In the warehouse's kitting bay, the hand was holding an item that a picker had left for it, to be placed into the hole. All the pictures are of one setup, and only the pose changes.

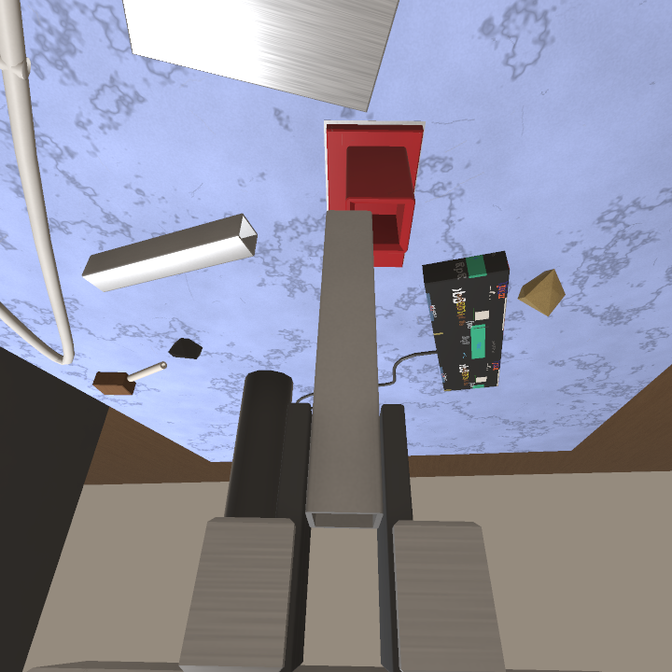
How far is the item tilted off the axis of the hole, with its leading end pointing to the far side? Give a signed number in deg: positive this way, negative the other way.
-3
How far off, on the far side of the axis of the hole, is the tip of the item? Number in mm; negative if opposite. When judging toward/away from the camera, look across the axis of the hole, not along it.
-2.1
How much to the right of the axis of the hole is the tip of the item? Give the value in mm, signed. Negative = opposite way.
-10.2
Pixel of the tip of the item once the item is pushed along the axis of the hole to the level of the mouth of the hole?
(348, 223)
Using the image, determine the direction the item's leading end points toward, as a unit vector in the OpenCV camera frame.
[0.02, -0.81, 0.59]

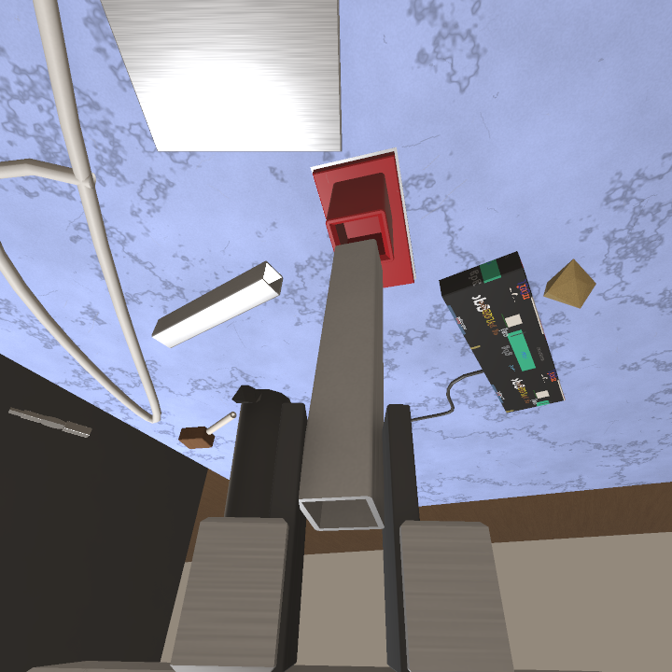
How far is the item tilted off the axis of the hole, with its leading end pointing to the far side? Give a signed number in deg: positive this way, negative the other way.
0
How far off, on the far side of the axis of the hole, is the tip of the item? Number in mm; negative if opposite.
-0.2
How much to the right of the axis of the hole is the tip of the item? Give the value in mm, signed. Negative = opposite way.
-0.1
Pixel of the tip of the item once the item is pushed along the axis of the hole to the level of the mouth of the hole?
(360, 241)
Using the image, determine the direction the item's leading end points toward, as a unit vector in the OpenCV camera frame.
[0.07, -0.69, 0.72]

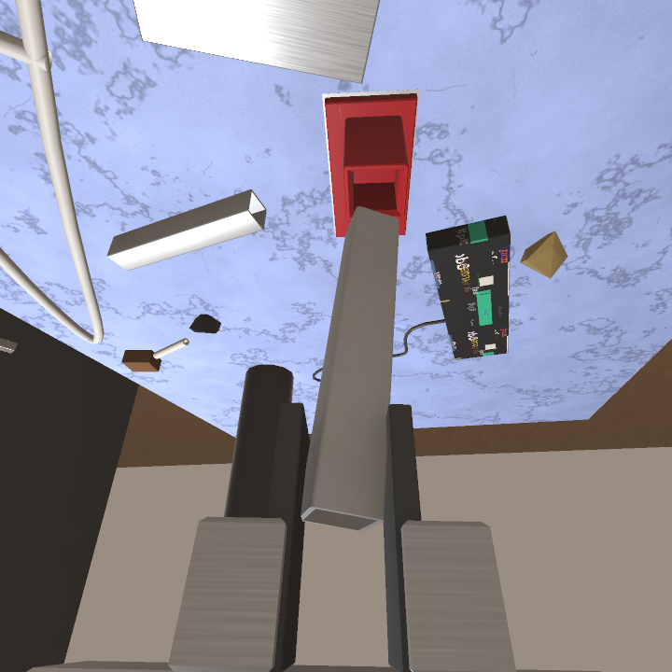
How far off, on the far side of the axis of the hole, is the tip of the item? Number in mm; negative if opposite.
-0.5
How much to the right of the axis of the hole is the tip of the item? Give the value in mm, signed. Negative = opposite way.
-2.0
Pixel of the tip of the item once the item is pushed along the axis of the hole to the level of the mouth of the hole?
(370, 193)
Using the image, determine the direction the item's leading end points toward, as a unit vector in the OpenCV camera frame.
[0.11, -0.81, 0.58]

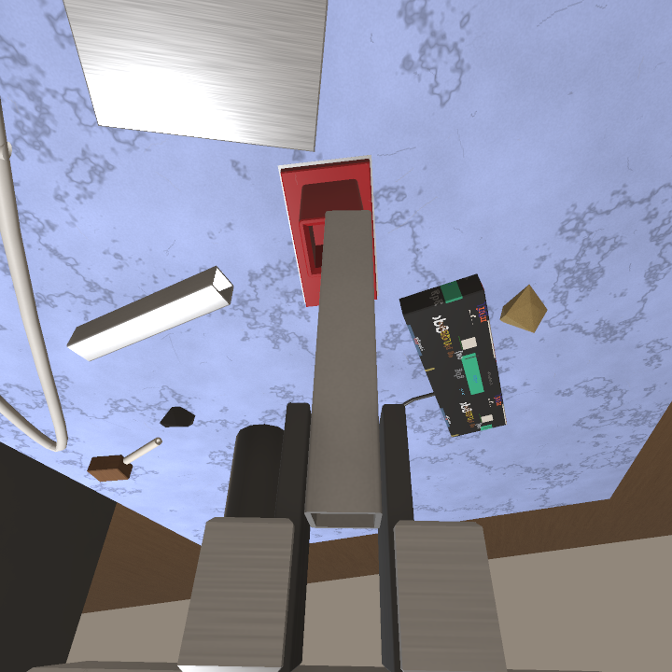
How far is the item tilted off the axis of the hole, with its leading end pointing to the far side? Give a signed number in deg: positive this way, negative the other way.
-14
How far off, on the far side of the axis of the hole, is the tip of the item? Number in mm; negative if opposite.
-7.5
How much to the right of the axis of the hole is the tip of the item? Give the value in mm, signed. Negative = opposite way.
5.4
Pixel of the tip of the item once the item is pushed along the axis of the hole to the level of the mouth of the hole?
(348, 226)
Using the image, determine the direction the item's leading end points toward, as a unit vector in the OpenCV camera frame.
[0.02, -0.81, 0.59]

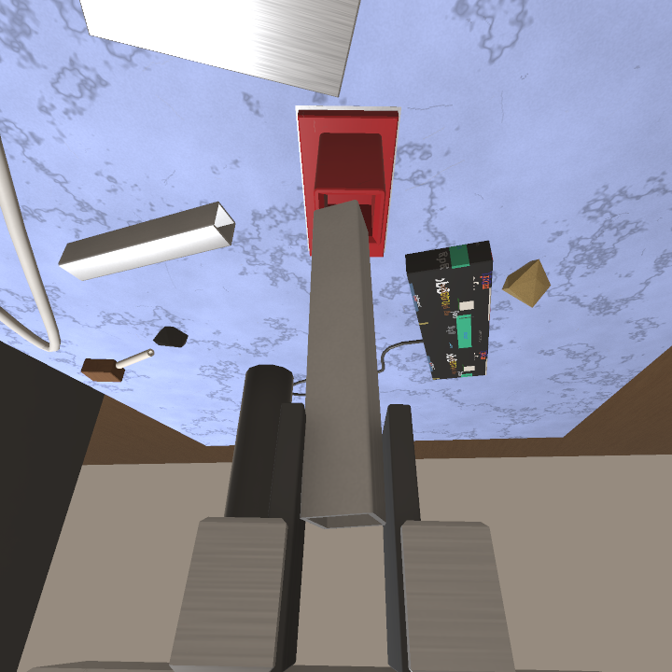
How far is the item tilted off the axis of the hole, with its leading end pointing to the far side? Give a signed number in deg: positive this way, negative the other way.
-2
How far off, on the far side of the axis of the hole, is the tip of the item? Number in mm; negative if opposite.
0.1
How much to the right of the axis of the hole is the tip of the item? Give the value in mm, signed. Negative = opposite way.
-2.6
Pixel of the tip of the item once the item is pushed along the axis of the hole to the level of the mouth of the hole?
(341, 219)
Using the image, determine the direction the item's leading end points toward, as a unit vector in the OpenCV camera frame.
[-0.01, -0.83, 0.56]

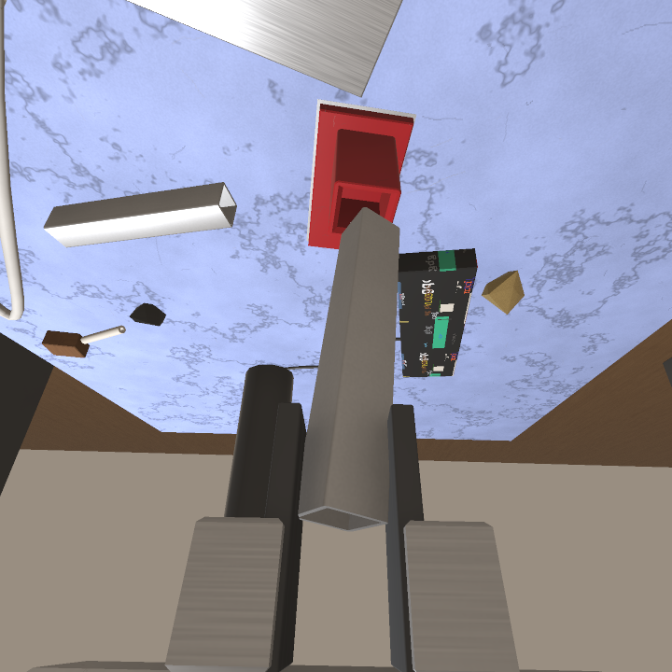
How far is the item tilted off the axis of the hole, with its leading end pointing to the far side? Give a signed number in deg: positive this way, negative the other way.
1
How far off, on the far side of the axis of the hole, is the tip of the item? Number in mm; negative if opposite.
-0.1
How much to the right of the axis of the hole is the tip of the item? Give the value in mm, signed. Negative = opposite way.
2.3
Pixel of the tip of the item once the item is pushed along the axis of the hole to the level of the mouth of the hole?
(369, 213)
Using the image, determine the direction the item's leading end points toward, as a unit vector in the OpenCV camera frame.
[0.11, -0.80, 0.60]

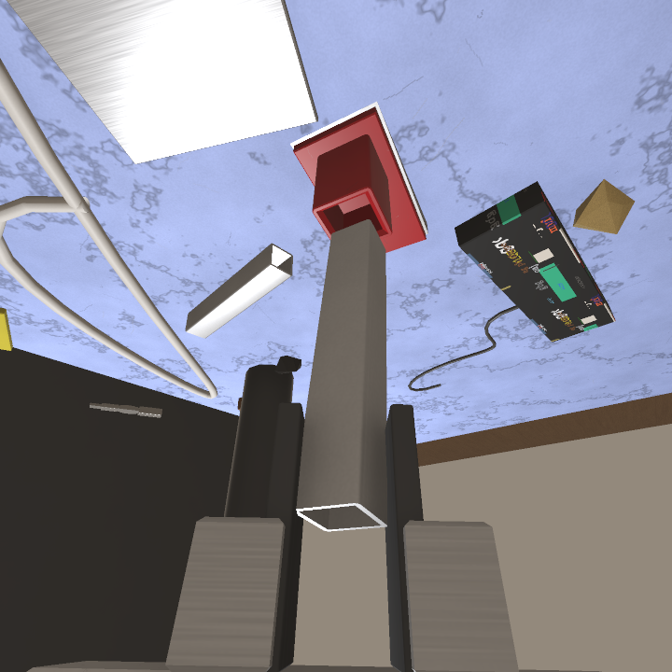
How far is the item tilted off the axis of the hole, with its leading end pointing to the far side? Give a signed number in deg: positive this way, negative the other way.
5
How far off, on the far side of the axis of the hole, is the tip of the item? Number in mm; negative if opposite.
0.5
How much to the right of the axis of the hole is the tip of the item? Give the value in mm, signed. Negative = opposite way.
2.0
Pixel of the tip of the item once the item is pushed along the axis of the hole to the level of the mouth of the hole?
(358, 223)
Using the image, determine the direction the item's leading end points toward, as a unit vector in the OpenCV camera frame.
[0.06, -0.76, 0.65]

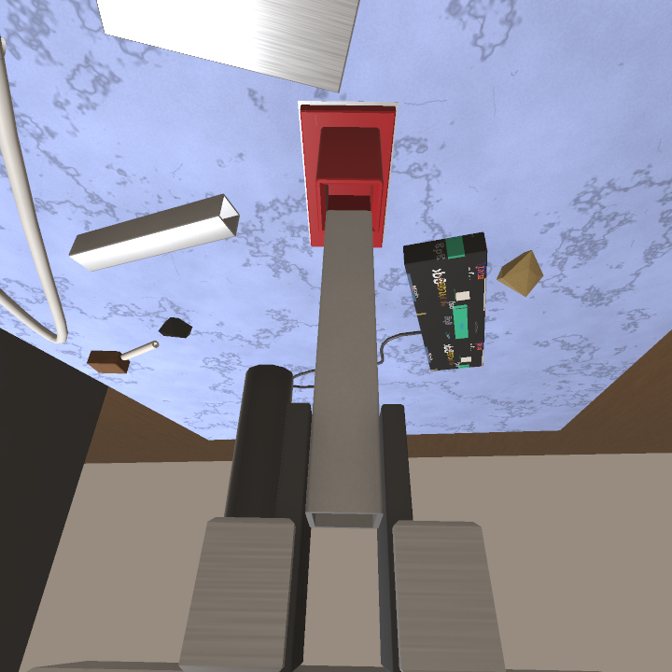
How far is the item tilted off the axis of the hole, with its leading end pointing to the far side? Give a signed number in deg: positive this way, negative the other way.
0
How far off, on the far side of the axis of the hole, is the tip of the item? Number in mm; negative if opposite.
0.0
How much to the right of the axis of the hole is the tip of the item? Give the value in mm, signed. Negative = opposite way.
0.0
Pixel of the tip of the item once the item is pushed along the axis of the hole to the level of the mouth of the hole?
(349, 208)
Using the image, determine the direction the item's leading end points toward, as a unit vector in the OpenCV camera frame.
[0.02, -0.81, 0.59]
